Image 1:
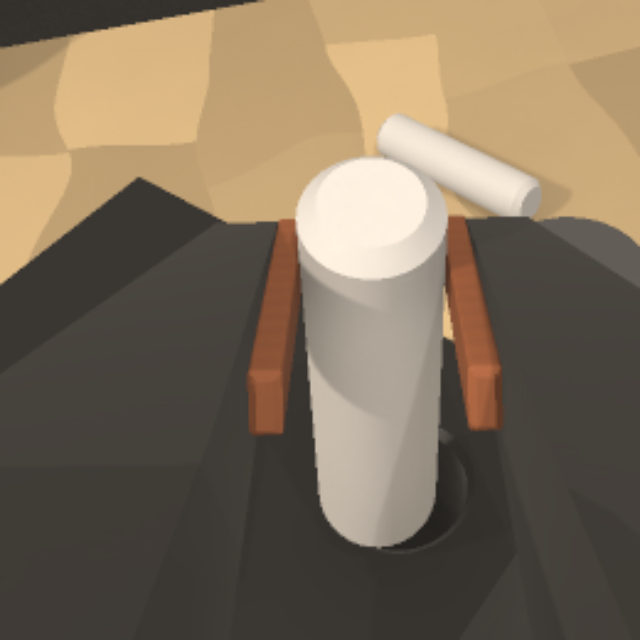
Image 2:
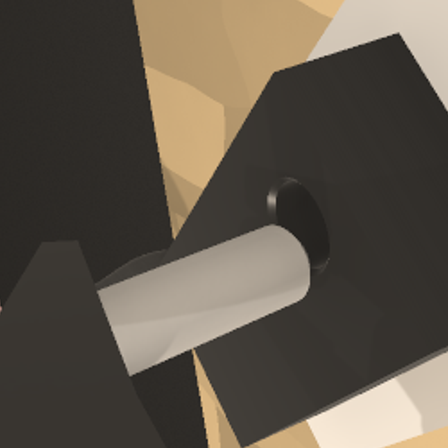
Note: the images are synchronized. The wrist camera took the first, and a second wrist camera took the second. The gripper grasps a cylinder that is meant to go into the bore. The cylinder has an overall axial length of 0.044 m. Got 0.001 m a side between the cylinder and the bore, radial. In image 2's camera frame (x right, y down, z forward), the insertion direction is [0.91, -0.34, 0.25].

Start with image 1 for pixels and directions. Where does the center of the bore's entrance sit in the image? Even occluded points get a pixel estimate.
(401, 482)

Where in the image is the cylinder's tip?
(377, 494)

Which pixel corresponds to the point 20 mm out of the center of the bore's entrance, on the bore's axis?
(378, 346)

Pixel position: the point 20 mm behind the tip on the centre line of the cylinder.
(375, 381)

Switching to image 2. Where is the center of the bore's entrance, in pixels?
(297, 227)

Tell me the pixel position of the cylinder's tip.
(288, 260)

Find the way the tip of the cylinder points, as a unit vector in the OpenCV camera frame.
[0.84, -0.32, 0.43]

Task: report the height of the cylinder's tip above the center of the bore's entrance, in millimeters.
4.1

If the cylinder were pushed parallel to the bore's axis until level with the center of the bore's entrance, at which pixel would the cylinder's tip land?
(313, 251)

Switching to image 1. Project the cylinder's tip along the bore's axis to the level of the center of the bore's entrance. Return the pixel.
(382, 520)

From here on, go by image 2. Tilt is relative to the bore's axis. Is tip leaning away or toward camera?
away

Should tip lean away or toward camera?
toward

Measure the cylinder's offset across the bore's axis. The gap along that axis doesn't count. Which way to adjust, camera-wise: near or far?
Far.

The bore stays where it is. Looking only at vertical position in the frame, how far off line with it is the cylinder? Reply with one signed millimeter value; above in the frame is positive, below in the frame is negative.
-4.0 mm

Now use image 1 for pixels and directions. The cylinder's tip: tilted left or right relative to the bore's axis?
Left
